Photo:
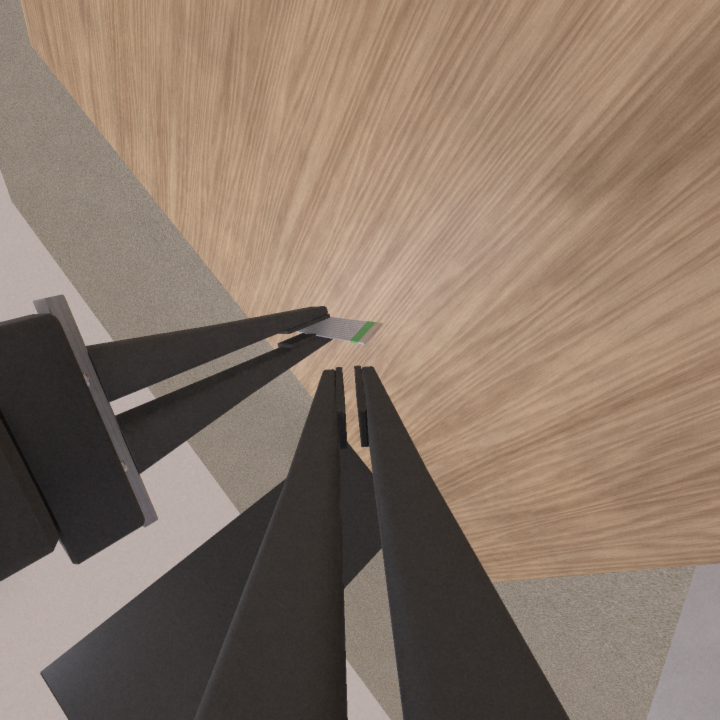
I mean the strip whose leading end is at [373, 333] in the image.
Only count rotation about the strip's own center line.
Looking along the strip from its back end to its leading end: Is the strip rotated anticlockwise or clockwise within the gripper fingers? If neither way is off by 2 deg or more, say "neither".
clockwise
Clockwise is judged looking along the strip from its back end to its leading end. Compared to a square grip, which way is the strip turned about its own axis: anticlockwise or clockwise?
clockwise
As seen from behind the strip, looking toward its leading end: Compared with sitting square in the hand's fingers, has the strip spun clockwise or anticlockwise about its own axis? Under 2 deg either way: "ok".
clockwise
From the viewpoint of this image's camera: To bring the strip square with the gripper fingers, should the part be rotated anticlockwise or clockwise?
clockwise
